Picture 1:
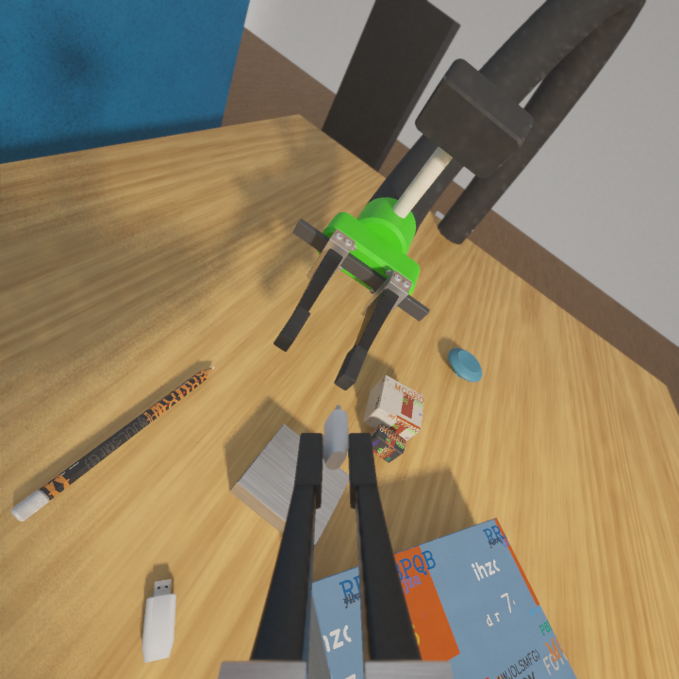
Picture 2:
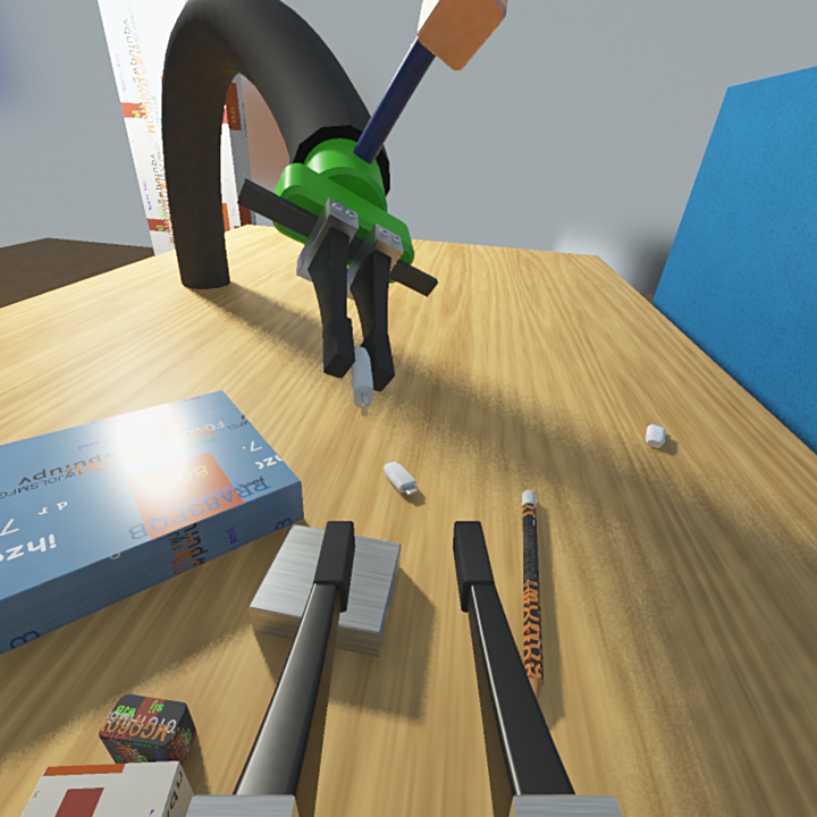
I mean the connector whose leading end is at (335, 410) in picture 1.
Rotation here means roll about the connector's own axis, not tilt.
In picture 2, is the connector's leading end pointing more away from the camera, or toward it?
Toward
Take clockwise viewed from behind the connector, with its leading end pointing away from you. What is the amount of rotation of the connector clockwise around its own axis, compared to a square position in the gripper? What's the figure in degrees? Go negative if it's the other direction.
+28
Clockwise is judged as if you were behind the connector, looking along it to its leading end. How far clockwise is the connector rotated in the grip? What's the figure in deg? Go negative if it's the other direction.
+28
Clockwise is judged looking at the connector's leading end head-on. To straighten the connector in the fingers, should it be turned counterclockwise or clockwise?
Clockwise
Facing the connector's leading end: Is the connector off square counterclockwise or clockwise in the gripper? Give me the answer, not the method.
Counterclockwise
